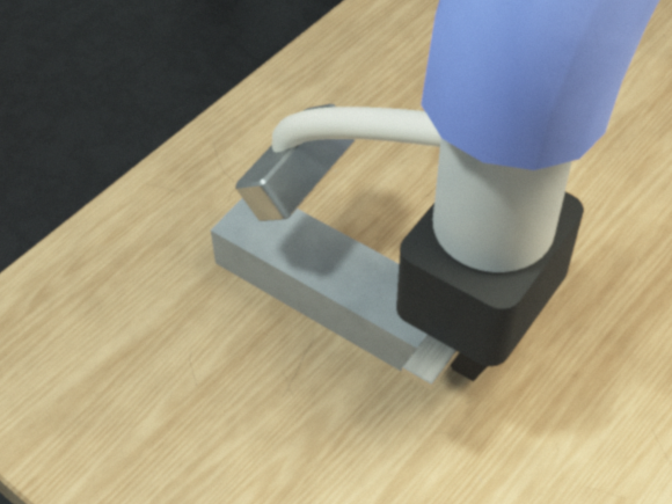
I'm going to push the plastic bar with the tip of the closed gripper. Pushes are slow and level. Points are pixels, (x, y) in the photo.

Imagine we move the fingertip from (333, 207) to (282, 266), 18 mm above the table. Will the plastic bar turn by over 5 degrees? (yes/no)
yes
